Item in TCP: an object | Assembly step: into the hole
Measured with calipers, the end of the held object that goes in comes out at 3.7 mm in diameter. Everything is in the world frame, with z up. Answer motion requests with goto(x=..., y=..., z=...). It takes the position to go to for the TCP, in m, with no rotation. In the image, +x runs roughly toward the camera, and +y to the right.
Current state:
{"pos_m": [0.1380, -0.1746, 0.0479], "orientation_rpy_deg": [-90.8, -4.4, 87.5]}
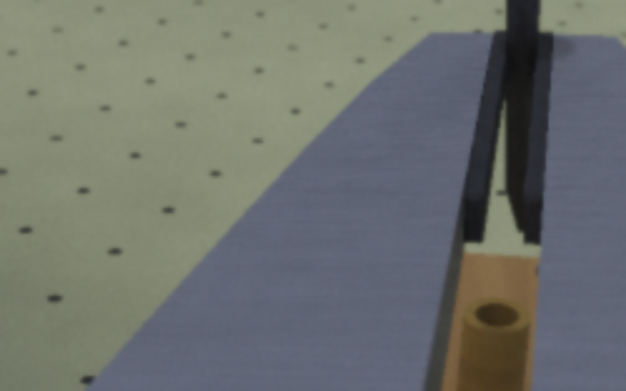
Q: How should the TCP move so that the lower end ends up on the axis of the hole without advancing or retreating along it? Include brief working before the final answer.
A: Now at [0.1380, -0.1746, 0.0479]
Move by [-0.0017, -0.0016, 0.0000]
x: 0.1380 - 0.0017 = 0.1363
y: -0.1746 - 0.0016 = -0.1762
z: 0.0479 + 0.0000 = 0.0479
So: goto(x=0.1363, y=-0.1762, z=0.0479)
